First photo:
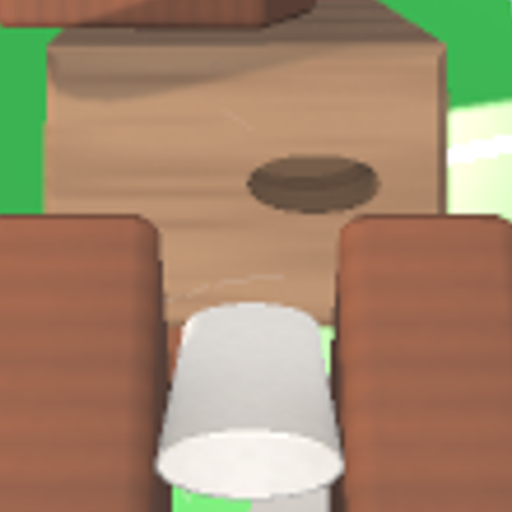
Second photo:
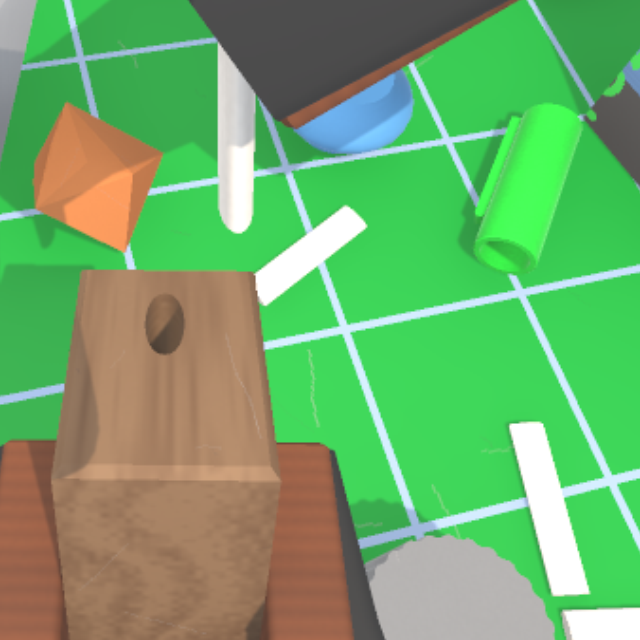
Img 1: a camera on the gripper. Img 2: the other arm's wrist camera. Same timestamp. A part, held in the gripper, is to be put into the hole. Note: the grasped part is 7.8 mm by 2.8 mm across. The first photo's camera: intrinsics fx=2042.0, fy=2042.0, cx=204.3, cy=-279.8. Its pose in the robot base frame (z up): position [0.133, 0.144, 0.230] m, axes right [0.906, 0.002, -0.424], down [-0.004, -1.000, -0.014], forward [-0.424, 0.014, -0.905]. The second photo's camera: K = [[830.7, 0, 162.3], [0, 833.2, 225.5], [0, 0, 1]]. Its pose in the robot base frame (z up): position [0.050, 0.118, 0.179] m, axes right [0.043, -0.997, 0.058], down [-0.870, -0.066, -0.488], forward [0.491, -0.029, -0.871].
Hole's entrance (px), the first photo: (314, 184)
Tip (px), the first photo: (251, 327)
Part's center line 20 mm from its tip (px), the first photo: (250, 395)
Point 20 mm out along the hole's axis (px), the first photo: (333, 235)
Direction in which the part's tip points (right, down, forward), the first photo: [0.03, 0.13, 0.99]
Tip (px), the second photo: (235, 205)
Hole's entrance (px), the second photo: (164, 322)
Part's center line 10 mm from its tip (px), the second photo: (236, 96)
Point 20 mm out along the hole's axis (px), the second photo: (166, 145)
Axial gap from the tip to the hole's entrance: 17.1 mm
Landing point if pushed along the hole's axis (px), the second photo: (225, 356)
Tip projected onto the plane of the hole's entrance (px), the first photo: (245, 271)
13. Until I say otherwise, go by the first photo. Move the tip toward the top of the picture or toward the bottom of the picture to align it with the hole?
Up
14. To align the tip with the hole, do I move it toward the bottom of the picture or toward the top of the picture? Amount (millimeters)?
Up, 5.8 mm
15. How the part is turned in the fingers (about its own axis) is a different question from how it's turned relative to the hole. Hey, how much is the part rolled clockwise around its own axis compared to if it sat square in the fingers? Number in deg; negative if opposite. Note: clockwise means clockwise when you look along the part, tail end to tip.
0
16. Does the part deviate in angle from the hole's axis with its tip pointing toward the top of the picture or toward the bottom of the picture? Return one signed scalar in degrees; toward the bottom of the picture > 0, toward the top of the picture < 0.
3
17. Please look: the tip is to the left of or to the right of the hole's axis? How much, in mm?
Left, 4.6 mm
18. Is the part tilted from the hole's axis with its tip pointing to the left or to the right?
Right
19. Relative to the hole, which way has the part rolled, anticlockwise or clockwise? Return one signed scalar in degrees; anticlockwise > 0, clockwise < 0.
0
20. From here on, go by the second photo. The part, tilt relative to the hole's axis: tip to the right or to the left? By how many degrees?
Right, 3°
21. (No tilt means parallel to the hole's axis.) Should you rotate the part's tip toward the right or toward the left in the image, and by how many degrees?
Toward the left, 3°
